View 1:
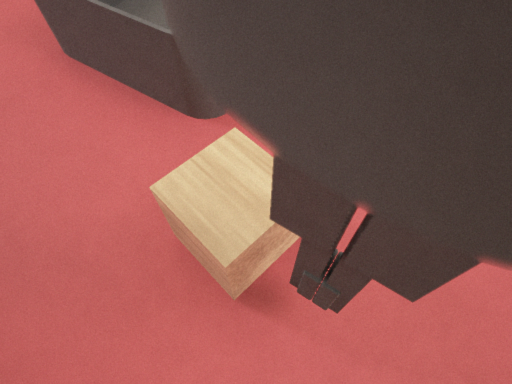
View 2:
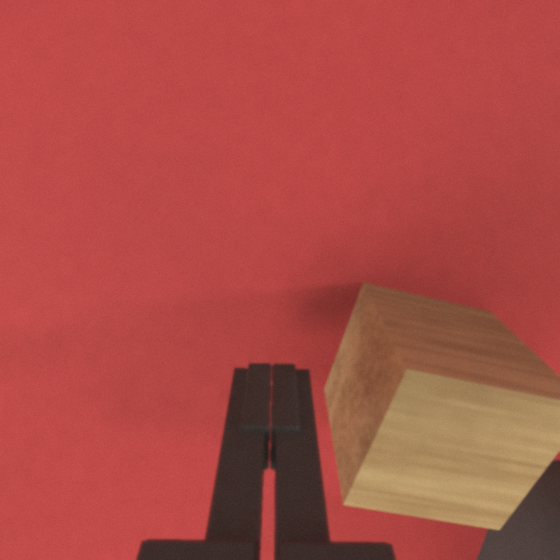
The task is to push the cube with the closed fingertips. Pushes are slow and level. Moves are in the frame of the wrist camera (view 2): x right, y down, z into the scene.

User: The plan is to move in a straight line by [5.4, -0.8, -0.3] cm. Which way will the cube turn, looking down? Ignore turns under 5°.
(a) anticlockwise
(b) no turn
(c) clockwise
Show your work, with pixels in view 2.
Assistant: The push goes from [271, 382] to [442, 360].
In view 2, it goes mostly right.
The center of mass is at [425, 395]. Projected to the push's height, it's at [434, 413].
The push's line passes above the center of mass.
Pushing right, above the center of mass, turns it clockwise.
Answer: c

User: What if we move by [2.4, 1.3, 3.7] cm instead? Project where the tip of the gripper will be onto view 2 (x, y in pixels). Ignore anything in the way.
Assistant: [330, 389]
